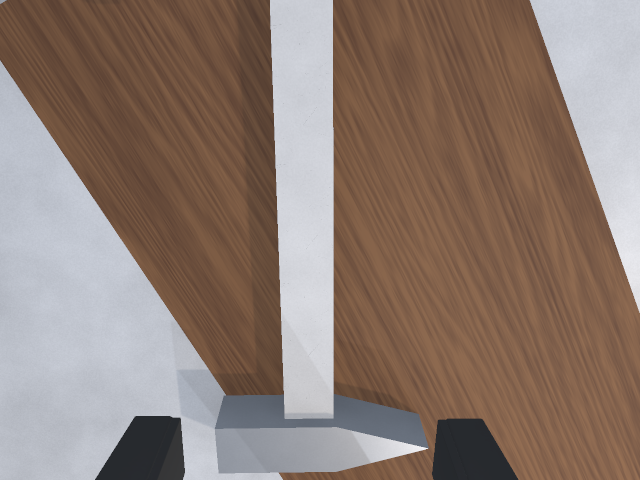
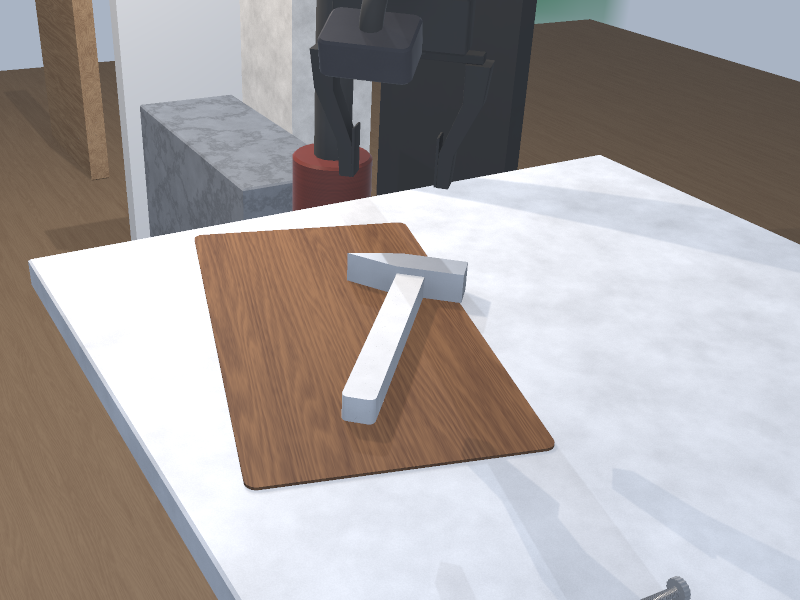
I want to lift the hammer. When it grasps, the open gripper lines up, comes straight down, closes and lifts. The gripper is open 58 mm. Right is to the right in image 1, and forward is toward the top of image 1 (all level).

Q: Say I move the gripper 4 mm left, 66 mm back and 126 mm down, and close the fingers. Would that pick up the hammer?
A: Yes

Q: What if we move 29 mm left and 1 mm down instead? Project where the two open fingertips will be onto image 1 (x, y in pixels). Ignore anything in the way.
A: [59, 441] and [308, 443]

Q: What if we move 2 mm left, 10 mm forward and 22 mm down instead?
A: [190, 356] and [410, 358]

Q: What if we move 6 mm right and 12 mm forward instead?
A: [206, 399] and [465, 401]

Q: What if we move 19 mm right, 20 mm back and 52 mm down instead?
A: [281, 386] and [453, 388]

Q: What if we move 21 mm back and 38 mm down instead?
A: [217, 417] and [403, 418]

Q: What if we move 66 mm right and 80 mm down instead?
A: [409, 296] and [562, 298]

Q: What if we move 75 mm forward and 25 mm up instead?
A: [95, 129] and [510, 136]
